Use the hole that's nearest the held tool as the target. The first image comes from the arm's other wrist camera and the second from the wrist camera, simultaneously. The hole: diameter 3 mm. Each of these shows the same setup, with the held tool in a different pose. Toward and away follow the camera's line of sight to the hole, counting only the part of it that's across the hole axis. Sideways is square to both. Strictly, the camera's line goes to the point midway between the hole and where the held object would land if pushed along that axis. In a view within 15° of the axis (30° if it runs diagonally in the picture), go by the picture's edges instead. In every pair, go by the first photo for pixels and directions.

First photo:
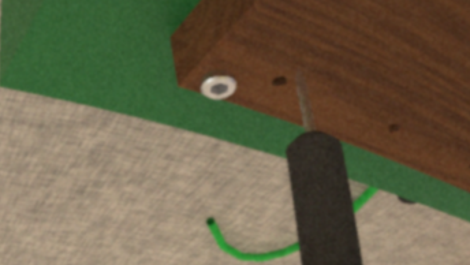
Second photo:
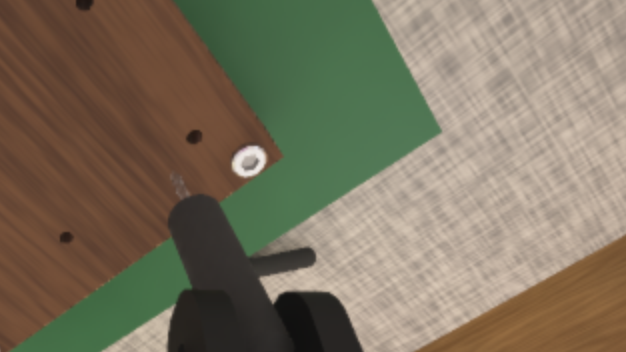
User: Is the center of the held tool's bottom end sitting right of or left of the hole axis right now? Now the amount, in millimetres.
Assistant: 4 mm right
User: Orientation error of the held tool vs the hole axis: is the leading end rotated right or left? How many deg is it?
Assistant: 3 deg right
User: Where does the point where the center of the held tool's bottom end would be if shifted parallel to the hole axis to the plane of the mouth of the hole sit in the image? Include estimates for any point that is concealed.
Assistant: (295, 58)
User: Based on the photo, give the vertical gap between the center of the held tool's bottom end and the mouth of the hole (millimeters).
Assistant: 2

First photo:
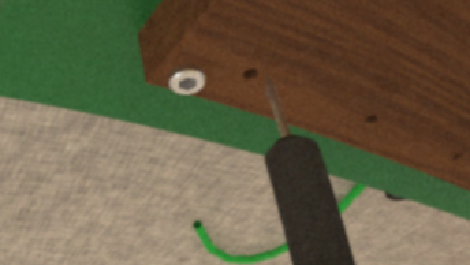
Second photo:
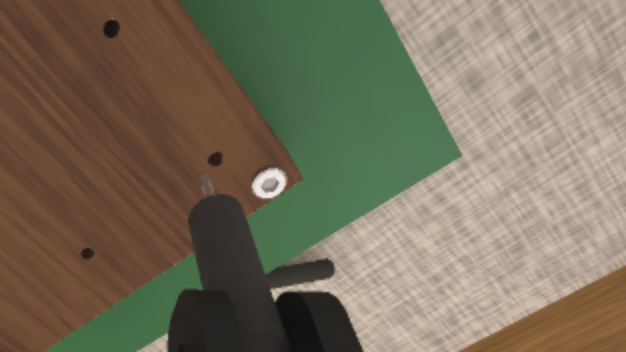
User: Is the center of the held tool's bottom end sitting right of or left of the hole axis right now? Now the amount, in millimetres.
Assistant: 3 mm right
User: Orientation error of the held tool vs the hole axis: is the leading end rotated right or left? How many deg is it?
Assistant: 2 deg left
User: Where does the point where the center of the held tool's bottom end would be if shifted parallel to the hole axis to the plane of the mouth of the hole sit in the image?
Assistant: (263, 66)
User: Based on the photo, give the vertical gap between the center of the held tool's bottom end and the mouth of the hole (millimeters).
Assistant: 2

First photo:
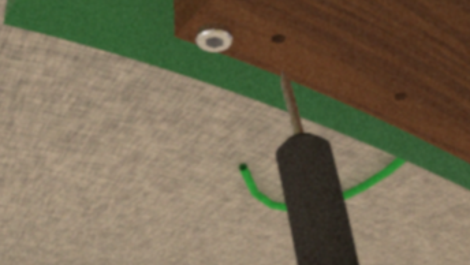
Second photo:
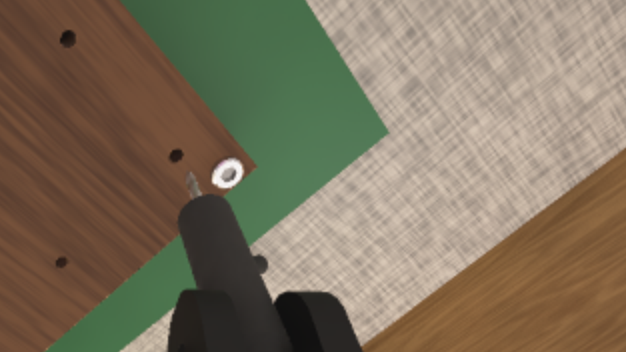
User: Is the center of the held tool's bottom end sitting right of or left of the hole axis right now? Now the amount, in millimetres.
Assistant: 0 mm
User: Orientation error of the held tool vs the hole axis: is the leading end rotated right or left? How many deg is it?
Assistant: 8 deg left
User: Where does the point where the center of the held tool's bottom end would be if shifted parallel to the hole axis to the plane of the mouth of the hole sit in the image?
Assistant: (279, 39)
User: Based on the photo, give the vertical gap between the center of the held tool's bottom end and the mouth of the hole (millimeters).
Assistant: 8

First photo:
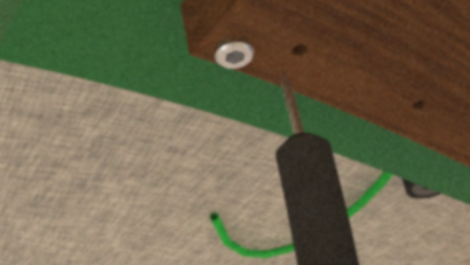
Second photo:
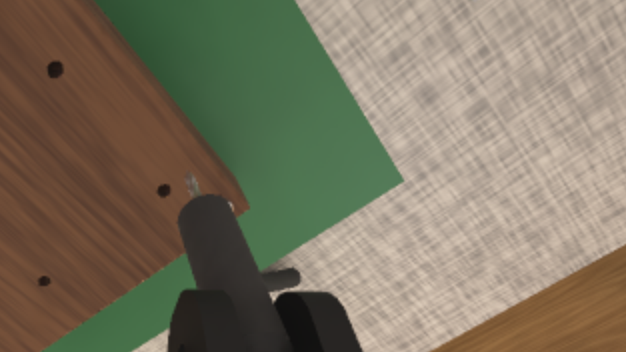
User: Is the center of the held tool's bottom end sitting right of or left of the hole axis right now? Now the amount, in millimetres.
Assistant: 4 mm left
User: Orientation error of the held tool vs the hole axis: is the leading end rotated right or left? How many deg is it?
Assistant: 0 deg
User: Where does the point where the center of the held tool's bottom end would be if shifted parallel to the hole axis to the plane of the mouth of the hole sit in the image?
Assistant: (282, 70)
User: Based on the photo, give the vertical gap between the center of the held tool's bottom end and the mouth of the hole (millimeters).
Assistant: 0
